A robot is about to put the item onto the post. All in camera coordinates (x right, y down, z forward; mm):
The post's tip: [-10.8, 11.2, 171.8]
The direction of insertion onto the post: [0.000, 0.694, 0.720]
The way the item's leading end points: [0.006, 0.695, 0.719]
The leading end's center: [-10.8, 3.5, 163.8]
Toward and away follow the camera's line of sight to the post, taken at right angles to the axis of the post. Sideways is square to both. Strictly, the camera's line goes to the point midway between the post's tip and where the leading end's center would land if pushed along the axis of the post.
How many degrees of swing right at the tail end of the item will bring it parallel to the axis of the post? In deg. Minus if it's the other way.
0

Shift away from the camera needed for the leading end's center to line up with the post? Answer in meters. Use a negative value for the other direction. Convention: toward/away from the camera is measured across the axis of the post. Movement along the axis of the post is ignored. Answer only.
0.0000

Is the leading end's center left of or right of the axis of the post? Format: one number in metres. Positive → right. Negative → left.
0.0000
